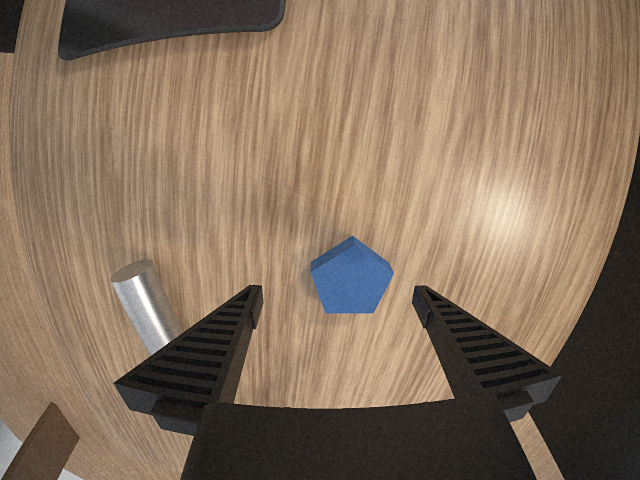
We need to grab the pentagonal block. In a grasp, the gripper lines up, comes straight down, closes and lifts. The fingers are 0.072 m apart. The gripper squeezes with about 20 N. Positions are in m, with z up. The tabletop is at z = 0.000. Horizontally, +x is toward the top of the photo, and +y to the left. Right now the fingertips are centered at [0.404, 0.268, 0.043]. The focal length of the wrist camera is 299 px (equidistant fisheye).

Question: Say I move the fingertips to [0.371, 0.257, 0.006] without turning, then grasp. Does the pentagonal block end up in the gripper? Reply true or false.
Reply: true

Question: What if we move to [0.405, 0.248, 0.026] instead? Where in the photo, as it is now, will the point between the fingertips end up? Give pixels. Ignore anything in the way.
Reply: [375, 275]

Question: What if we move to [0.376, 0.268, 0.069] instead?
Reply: [340, 375]
